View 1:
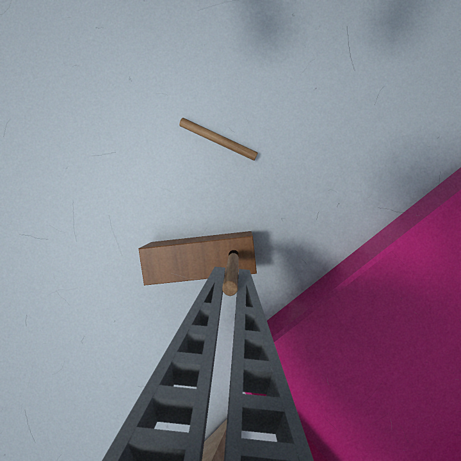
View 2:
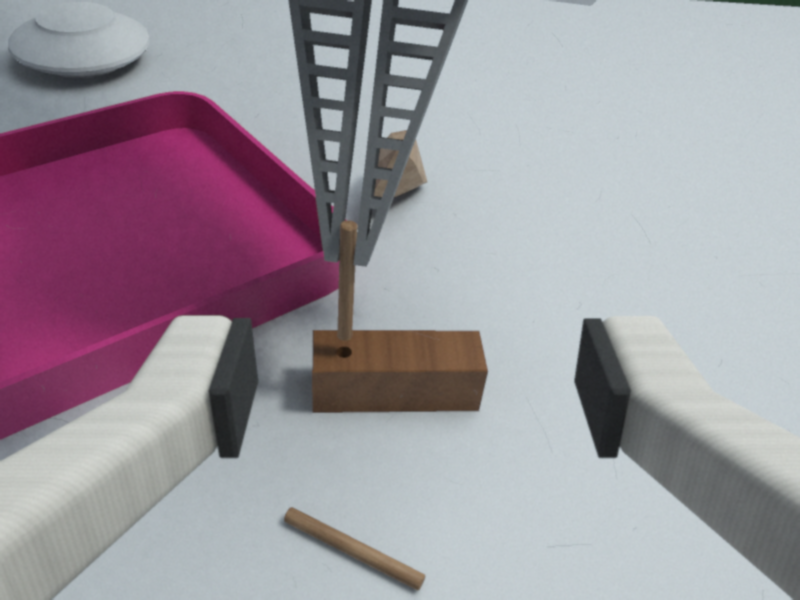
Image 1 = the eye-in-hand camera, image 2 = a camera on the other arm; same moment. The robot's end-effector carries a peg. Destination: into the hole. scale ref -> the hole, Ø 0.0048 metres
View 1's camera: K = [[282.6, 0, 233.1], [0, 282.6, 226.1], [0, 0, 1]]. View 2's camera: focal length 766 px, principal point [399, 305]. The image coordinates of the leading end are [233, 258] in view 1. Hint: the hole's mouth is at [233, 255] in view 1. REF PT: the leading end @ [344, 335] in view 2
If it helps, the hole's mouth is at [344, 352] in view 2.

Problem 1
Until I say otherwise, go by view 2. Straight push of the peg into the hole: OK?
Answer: Yes. It's lined up and straight, so guide it straight in.
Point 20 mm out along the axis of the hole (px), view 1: [232, 265]
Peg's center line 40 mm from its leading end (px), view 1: [230, 288]
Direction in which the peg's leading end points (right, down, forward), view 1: [0.02, -0.10, 0.99]
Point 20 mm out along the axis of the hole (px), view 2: [346, 303]
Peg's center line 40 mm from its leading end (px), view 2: [348, 226]
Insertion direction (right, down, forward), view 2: [-0.08, 0.73, 0.68]
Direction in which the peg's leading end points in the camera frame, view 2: [-0.08, 0.73, 0.68]
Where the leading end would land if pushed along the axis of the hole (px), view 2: [344, 352]
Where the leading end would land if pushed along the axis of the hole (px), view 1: [233, 254]
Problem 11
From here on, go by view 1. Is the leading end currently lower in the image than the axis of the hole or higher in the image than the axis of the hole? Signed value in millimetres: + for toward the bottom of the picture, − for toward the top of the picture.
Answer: -0.2
